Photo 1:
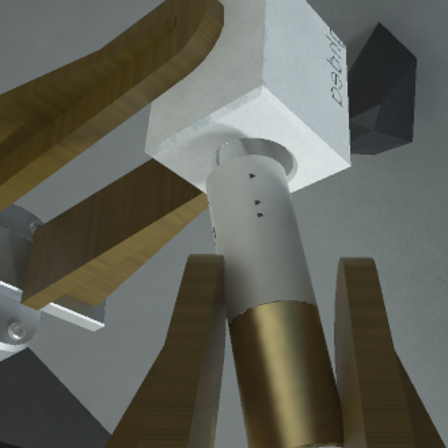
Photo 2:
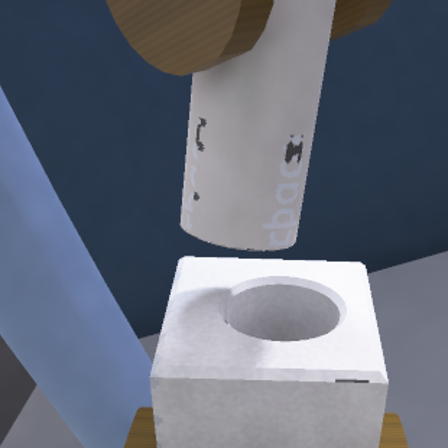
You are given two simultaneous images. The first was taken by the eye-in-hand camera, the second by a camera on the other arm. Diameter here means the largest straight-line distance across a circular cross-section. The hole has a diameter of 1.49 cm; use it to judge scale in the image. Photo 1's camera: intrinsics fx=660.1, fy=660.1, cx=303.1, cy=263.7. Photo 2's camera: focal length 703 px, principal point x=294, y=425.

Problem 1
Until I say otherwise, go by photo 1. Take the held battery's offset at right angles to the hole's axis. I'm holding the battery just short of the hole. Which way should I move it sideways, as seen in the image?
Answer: Right.
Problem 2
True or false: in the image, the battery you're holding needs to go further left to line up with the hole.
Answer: False
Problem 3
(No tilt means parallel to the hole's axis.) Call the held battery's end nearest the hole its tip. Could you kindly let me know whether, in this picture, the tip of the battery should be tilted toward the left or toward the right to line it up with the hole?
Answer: The tip should be tilted toward the right.
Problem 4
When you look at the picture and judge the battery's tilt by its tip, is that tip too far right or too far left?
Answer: The tip is too far left.
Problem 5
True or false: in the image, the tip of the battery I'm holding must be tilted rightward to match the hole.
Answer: True
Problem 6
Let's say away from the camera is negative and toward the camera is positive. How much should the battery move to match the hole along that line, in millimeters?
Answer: -6.3 mm
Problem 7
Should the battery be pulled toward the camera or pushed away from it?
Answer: pushed
